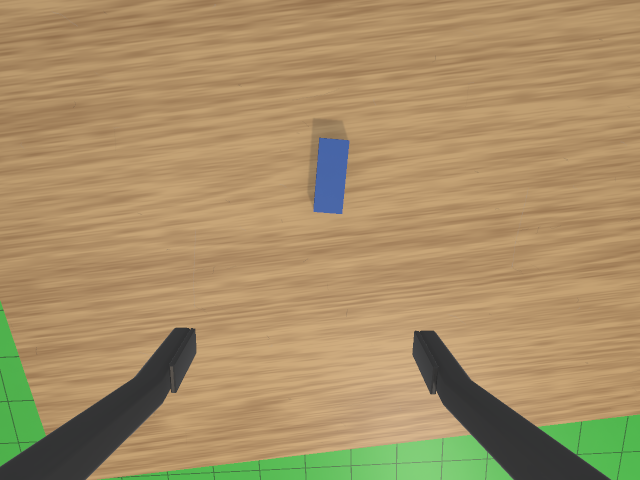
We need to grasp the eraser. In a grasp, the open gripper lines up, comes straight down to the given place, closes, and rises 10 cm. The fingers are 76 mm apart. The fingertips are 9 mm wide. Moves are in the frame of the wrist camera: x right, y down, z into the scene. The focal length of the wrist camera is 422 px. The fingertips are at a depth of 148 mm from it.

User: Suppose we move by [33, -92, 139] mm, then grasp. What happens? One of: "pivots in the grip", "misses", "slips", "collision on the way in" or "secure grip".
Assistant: misses
